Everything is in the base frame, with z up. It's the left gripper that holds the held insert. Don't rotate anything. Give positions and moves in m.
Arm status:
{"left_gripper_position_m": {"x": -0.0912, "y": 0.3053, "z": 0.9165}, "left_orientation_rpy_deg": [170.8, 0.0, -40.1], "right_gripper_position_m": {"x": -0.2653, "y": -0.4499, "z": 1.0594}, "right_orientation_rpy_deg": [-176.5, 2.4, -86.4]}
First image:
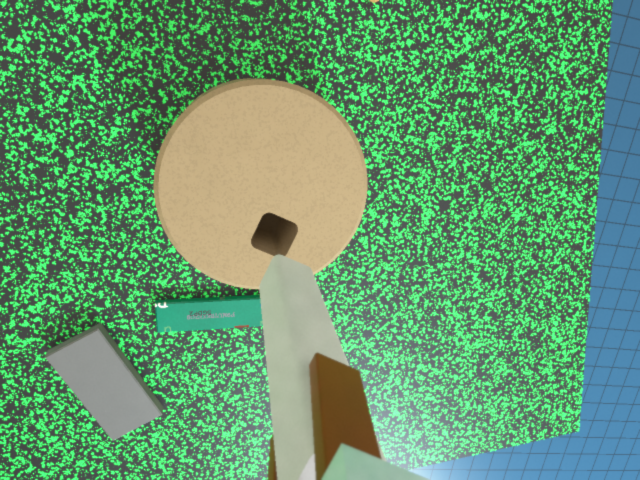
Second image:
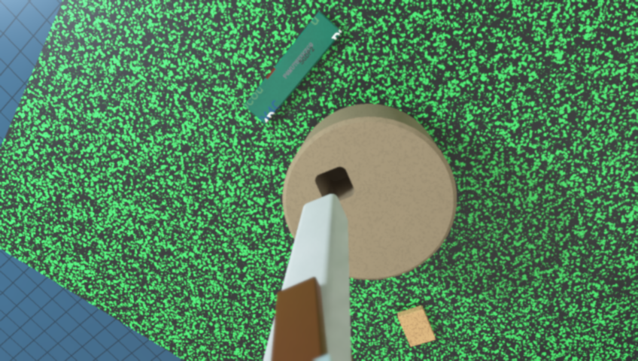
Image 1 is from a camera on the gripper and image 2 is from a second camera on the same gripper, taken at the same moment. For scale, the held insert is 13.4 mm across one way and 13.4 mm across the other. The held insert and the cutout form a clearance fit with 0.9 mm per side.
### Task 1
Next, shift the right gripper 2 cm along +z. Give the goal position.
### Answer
{"x": -0.2653, "y": -0.4499, "z": 1.0794}

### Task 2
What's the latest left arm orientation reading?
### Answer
[170.8, 0.0, -40.1]
